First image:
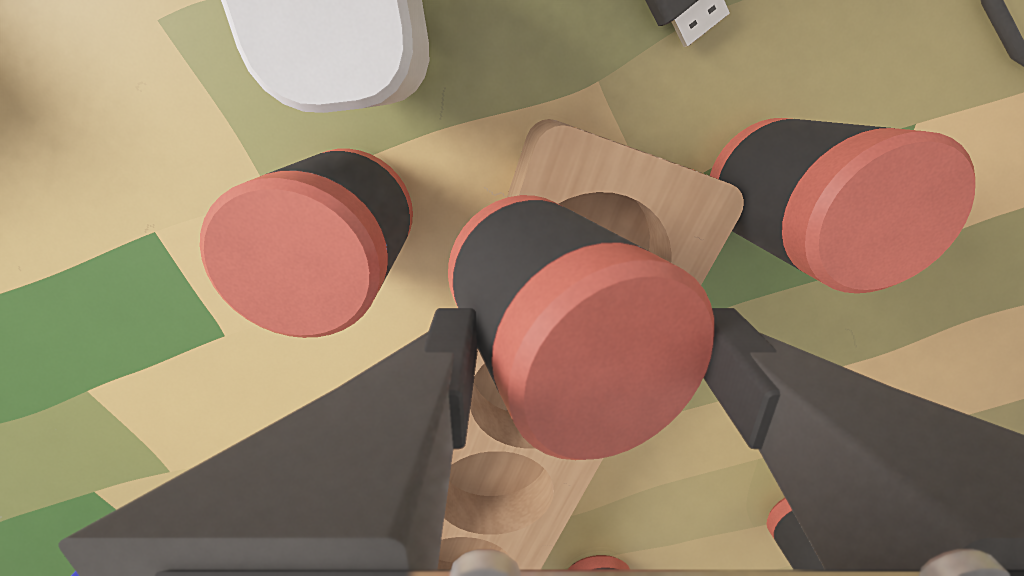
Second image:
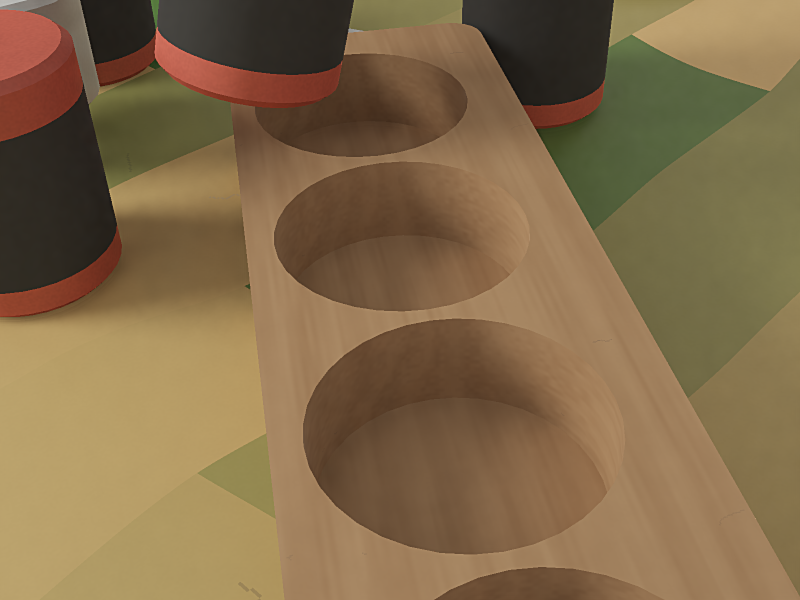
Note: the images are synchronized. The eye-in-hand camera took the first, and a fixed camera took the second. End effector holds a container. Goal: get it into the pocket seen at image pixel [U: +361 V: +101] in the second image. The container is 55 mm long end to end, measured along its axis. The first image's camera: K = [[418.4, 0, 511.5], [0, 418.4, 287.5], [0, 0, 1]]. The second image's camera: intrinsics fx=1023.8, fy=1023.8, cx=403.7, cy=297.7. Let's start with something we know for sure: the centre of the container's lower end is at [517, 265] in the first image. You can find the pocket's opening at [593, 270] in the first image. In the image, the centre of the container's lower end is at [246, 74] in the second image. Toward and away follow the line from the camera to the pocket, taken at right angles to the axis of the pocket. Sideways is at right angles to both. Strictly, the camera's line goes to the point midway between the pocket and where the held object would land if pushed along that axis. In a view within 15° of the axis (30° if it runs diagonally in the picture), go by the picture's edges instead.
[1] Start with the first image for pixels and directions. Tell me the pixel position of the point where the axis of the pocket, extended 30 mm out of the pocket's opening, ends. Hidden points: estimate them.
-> [620, 316]

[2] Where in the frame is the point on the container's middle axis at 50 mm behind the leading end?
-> [608, 359]

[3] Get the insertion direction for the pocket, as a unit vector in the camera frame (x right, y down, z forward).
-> [-0.06, -0.43, 0.90]

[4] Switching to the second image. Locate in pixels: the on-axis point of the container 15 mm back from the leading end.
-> [256, 9]

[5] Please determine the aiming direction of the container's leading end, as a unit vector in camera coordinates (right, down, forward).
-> [-0.21, 0.84, 0.50]

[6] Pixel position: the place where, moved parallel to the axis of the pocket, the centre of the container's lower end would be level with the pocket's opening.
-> [252, 115]

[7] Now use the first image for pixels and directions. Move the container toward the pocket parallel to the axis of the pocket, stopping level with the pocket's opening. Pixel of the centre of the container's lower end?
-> [515, 252]

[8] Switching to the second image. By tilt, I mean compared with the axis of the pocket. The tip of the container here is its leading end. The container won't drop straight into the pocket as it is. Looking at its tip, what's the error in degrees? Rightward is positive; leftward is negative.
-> -14°

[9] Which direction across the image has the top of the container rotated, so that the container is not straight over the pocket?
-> Right

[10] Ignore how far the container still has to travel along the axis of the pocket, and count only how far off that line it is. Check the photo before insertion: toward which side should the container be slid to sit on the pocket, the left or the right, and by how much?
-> The right, 26 mm

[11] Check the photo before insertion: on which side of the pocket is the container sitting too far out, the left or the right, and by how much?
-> The left, 26 mm

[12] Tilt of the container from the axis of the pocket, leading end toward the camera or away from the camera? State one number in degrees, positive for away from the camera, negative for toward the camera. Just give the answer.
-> -7

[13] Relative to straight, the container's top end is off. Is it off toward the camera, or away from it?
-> away

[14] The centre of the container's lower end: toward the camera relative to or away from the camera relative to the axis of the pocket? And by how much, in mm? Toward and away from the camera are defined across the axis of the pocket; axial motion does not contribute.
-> Toward, 3 mm

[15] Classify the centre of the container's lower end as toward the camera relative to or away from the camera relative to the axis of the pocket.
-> Toward
